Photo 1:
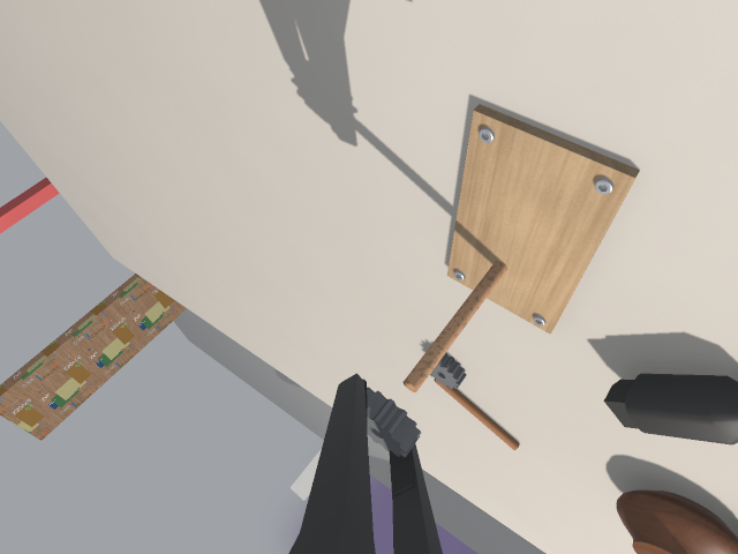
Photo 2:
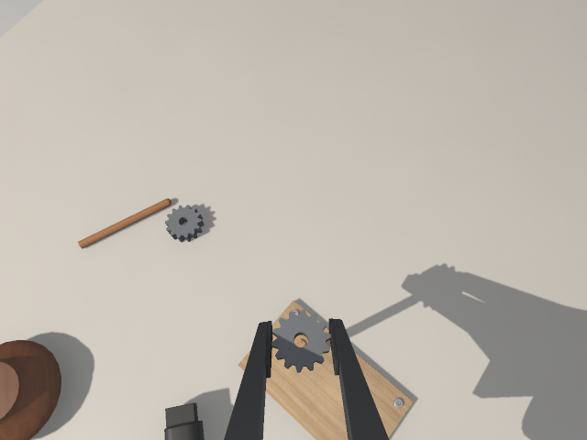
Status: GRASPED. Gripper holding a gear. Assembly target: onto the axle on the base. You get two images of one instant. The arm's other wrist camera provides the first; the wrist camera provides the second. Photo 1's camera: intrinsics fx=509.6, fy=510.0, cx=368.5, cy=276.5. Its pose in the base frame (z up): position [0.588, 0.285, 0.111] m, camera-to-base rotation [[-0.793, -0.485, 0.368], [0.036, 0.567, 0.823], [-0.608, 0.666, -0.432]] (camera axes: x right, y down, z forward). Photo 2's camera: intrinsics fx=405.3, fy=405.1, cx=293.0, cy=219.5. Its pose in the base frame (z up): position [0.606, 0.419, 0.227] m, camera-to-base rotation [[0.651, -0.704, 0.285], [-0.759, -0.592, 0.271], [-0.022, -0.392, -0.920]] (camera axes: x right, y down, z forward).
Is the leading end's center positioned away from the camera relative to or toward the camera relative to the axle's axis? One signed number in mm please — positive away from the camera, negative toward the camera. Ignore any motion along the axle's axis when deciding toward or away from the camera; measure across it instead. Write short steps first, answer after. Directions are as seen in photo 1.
Leading end at [390, 412], axle at [409, 386]
Gap along the axis ≈ 9.8 mm
Pushed straight on, it lands at [409, 386]
Its miss has a component of 0.0 px away from the camera
Scale that way ≈ 1.1 px/mm
Offset = 0.0 / 1.1 = 0.0 mm
Final answer: 0.0

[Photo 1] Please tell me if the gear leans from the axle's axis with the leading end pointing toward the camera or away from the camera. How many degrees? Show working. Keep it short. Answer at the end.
If it were straight, the gear would be seen about 74° from end-on
It's seen about 74° from end-on
Its tail end leans 74 - 74 = 0°
Final answer: 0°
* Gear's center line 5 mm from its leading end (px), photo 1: [380, 425]
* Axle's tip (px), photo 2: [301, 344]
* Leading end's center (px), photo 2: [301, 342]
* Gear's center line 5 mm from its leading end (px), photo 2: [301, 340]
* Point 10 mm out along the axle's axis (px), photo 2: [301, 342]
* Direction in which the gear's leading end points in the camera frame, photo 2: [0.02, 0.40, 0.92]
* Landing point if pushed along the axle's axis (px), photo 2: [301, 344]
